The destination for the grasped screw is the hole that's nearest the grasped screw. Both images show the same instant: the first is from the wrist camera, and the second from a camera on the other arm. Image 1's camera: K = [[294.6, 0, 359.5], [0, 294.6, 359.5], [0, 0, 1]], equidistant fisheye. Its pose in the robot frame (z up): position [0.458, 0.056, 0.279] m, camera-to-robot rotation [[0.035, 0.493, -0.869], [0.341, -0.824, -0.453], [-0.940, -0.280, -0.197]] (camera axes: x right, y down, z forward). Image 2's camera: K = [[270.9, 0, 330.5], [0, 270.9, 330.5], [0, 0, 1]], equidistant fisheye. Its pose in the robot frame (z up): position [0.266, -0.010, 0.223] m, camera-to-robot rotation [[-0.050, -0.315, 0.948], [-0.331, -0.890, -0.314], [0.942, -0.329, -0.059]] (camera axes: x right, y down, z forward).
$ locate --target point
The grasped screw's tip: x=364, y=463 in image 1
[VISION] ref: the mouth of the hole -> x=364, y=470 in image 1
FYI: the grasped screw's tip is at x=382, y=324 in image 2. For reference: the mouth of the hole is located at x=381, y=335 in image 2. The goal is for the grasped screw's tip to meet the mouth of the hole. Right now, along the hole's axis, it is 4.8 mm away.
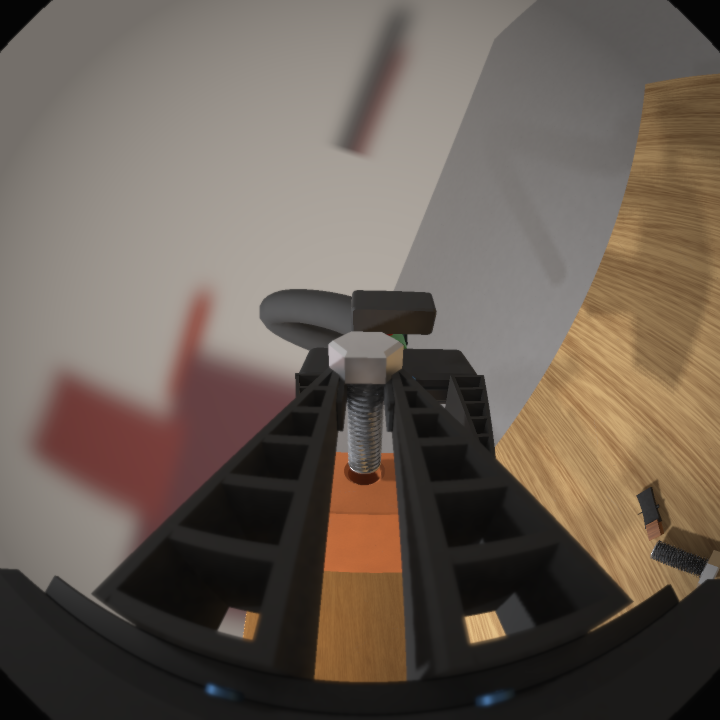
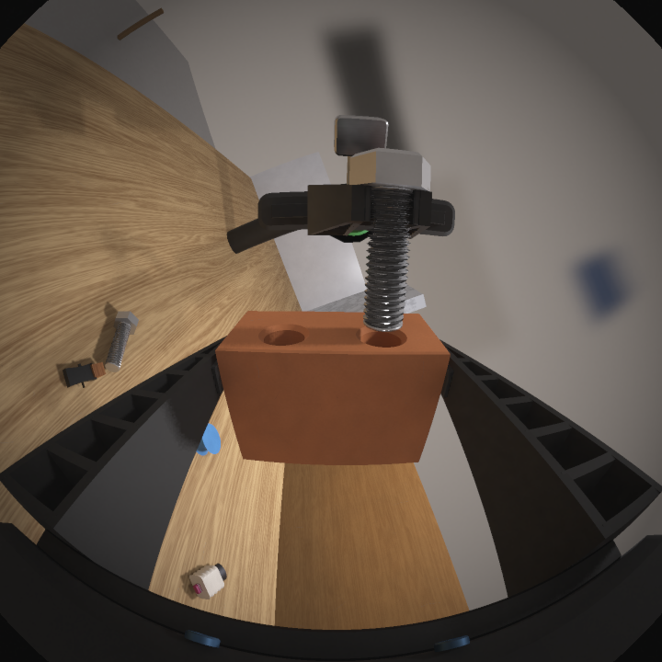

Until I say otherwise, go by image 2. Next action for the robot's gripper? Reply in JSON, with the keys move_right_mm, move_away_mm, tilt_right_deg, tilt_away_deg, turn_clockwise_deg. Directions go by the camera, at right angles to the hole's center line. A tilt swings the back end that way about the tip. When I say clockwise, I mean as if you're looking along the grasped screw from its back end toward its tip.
{"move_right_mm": 0.0, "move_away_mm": 0.0, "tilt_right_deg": 0, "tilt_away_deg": 0, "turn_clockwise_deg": 0}
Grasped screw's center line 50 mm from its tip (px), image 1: x=365, y=371
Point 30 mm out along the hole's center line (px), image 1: x=365, y=422
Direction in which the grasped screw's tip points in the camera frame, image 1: [0.00, 0.92, 0.40]
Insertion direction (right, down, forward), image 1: [0.00, 0.92, 0.40]
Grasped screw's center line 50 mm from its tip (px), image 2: x=390, y=191
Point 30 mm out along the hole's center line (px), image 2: x=387, y=259
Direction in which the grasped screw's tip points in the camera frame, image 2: [-0.01, 0.91, 0.41]
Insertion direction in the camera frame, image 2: [-0.01, 0.91, 0.41]
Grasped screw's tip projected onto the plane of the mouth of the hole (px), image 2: x=381, y=335
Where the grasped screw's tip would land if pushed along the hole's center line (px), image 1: x=364, y=470
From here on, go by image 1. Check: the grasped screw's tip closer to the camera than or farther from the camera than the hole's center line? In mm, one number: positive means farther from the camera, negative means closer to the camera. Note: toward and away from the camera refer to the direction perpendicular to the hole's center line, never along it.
0.0
